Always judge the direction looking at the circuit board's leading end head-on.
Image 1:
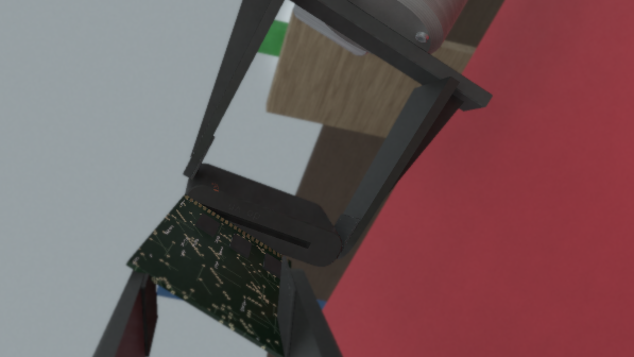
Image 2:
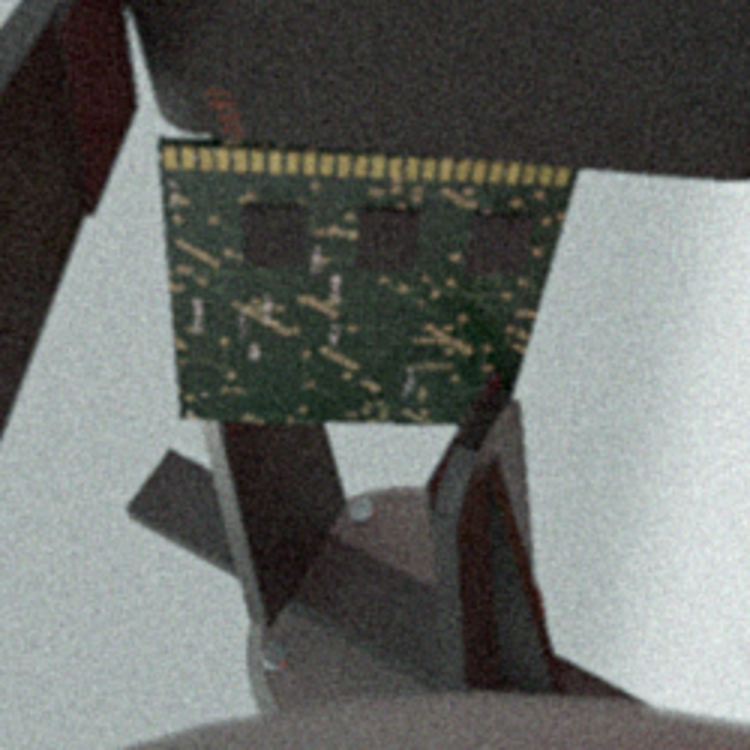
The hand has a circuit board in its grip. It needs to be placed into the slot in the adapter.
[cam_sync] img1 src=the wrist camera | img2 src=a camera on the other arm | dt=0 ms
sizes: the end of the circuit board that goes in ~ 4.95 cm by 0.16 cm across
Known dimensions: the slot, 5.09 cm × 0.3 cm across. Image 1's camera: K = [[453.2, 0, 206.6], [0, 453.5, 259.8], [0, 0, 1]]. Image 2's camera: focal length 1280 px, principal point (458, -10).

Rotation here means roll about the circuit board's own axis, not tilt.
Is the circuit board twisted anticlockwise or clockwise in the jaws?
Anticlockwise
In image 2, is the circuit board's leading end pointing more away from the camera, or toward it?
Toward
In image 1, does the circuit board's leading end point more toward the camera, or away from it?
Away
